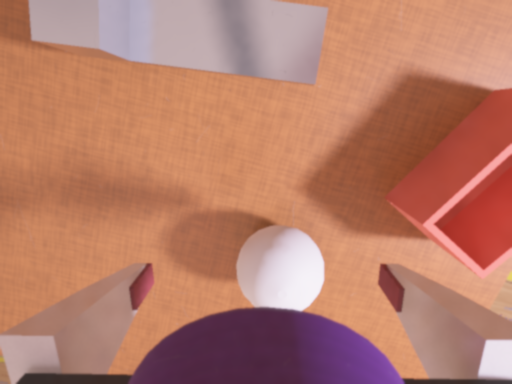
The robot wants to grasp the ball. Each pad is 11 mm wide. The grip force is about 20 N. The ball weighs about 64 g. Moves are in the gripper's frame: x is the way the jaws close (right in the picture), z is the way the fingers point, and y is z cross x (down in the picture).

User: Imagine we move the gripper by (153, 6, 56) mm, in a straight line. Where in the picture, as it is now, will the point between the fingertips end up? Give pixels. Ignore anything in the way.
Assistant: (496, 237)

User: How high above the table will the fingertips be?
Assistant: 26 mm

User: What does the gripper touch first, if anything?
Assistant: The tray

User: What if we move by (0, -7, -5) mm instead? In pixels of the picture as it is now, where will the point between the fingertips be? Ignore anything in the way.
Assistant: (264, 266)

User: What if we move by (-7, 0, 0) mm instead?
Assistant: (249, 273)

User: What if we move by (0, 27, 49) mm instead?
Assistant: (264, 270)

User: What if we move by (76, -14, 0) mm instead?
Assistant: (428, 247)

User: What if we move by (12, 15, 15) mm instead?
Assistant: (287, 283)

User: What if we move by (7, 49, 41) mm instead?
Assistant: (275, 306)

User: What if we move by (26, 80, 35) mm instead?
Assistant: (303, 351)

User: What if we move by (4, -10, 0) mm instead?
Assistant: (272, 255)
